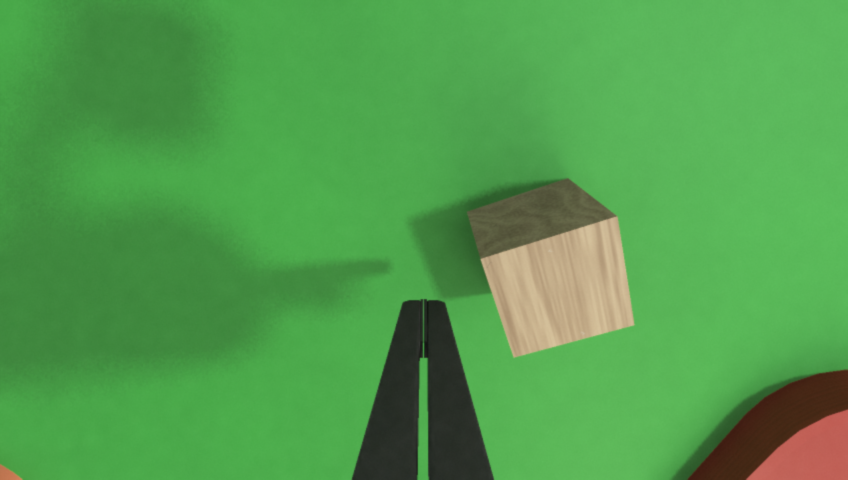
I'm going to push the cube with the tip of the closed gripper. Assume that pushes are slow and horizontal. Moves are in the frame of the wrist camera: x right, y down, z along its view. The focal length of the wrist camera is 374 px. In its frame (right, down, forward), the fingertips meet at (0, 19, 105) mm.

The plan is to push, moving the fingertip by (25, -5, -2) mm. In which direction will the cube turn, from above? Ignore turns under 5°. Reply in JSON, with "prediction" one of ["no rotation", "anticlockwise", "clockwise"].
{"prediction": "no rotation"}

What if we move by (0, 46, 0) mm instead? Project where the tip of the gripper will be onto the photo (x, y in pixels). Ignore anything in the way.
(423, 469)

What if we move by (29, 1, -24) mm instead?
(559, 332)

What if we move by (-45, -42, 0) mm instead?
(262, 157)
